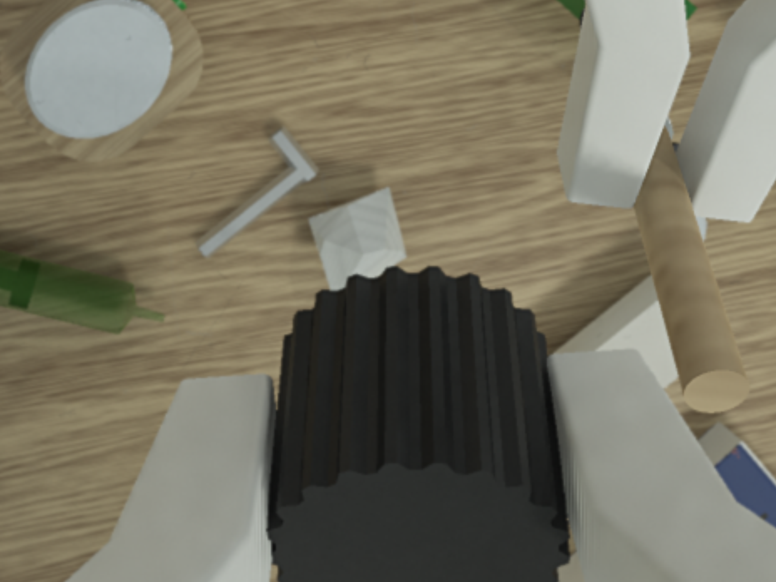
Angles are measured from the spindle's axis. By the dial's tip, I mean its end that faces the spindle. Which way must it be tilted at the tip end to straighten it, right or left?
left

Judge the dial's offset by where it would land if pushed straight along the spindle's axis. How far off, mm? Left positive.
26.3 mm

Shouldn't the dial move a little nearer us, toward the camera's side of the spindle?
No

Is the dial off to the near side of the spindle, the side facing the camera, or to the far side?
near

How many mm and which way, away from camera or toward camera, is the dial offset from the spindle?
17.8 mm toward the camera.
